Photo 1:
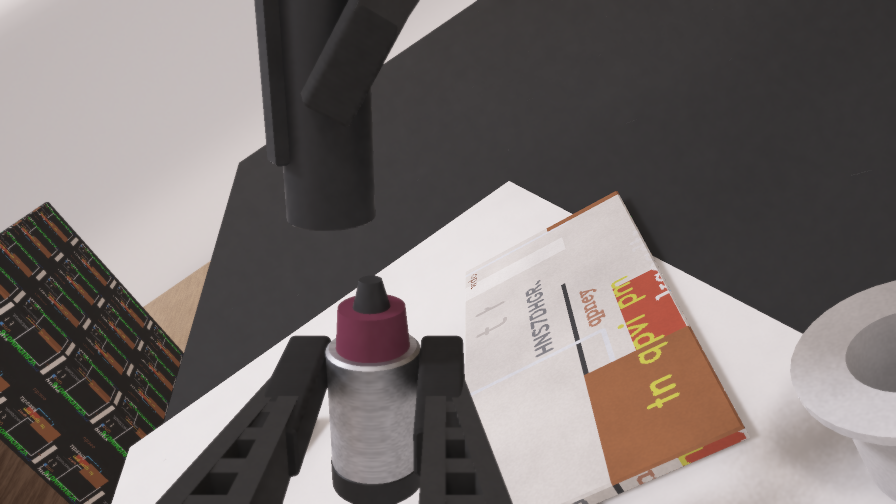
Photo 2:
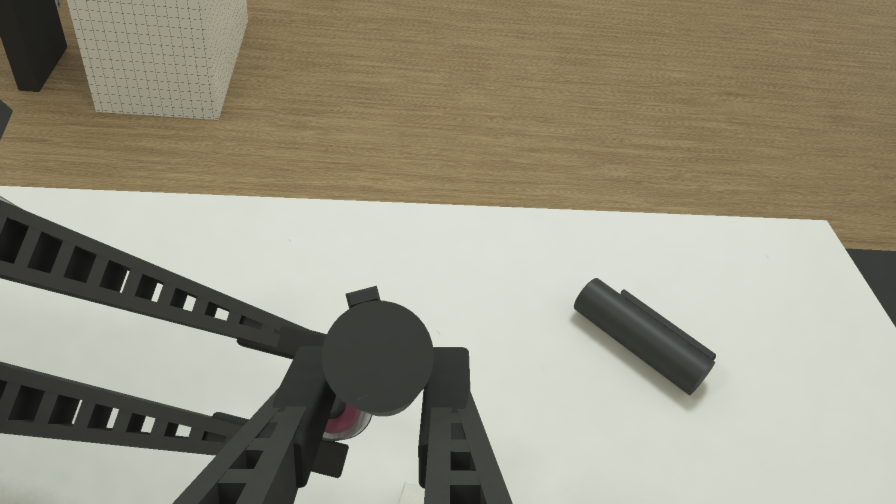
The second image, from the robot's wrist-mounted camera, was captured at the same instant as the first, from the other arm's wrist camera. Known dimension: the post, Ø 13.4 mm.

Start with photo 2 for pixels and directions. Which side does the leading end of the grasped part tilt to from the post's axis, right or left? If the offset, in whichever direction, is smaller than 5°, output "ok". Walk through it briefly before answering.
Leading end at [383, 378]
50 mm back along its center line: [379, 359]
If it were straight, that would be at [379, 359]
The difference has a component of 0.0 px right
At about 6.58 px/mm, that's 0.0 / 6.58 = 0.0 mm
Its tail end leans asin(0.0 / 50) = 0° that way
Final answer: ok

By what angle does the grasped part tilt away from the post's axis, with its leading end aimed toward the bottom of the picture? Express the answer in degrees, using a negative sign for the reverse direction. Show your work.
Leading end at [383, 378]
50 mm back along its center line: [379, 359]
If it were straight, that would be at [379, 359]
The difference has a component of 0.0 px toward the top of the picture
At about 6.6 px/mm, that's 0.0 / 6.6 = 0.0 mm
Its tail end leans asin(0.0 / 50) = 0° that way
Final answer: 0

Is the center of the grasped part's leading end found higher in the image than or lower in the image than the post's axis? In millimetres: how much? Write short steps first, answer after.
Leading end at [383, 378], post at [329, 403]
Gap along the axis ≈ 8.0 mm
Pushed straight on, it lands at [384, 381]
Its miss has a component of 23.1 px toward the top of the picture
Scale that way ≈ 4.46 px/mm
Offset = 23.1 / 4.46 = 5.2 mm
Final answer: 5.2 mm higher

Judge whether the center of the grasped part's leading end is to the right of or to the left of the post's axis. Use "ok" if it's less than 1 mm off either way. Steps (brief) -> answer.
Leading end at [383, 378], post at [329, 403]
Gap along the axis ≈ 8.0 mm
Pushed straight on, it lands at [384, 381]
Its miss has a component of 53.9 px right
Scale that way ≈ 4.41 px/mm
Offset = 53.9 / 4.41 = 12.2 mm
Final answer: right
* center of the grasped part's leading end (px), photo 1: [331, 218]
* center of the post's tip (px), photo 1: [370, 279]
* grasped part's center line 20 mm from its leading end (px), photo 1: [325, 109]
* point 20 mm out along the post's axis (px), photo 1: [366, 167]
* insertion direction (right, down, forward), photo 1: [0.00, 0.94, 0.33]
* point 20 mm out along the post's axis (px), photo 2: [321, 401]
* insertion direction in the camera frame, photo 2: [-0.07, 0.23, 0.97]
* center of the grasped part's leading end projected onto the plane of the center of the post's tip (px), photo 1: [333, 258]
